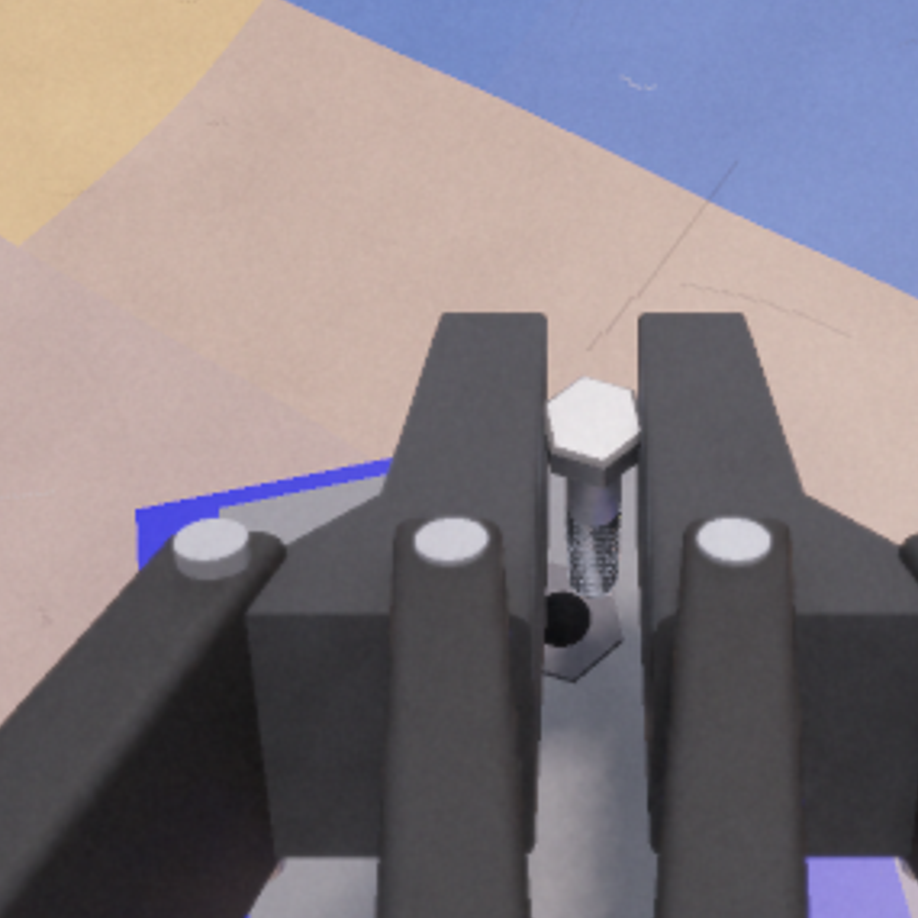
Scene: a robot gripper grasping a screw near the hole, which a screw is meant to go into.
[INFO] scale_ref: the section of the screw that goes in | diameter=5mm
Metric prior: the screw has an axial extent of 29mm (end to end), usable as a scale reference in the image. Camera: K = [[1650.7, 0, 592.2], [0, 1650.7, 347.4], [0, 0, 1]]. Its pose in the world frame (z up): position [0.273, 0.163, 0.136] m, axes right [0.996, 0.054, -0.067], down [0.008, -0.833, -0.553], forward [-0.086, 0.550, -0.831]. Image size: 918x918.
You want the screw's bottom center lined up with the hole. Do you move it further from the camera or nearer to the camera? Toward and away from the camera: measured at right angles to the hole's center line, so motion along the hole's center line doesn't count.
further
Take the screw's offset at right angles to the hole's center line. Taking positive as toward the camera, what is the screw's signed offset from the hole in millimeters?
+2.2 mm
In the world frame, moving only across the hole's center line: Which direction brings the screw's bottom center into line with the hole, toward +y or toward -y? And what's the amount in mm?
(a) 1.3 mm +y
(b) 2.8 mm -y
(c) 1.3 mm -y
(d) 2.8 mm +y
a
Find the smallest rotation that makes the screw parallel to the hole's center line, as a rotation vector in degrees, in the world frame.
[0, -4, 0]
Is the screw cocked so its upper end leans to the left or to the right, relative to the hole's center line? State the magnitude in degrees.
right, 4°
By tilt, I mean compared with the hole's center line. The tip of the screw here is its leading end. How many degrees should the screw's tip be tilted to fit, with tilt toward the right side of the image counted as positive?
4°
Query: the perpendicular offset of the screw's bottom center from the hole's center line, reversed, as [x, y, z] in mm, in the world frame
[-4.2, 1.3, 0.0]
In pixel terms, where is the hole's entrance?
(561, 619)
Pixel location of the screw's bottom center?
(593, 576)
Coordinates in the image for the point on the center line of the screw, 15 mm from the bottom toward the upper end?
(593, 500)
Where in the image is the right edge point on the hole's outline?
(590, 613)
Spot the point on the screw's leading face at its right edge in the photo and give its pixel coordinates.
(618, 572)
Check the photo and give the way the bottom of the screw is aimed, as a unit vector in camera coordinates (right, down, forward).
[0.00, 0.56, 0.83]
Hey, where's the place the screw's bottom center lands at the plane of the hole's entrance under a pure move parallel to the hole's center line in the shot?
(601, 632)
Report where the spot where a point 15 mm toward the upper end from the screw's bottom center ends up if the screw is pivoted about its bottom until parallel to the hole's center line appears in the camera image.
(581, 501)
